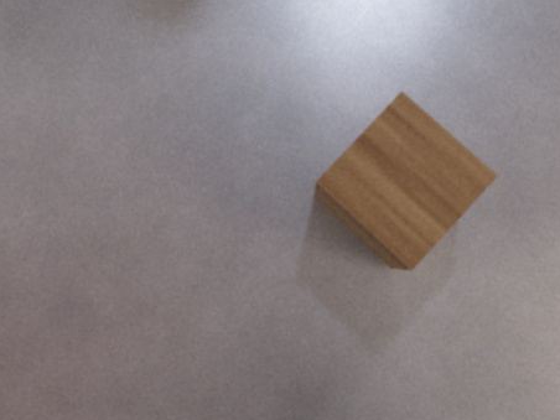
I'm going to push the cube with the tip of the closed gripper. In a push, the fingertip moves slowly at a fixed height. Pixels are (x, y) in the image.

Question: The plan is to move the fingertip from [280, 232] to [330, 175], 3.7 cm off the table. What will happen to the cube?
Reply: It slides, and turns clockwise by about 20° (seen from above).
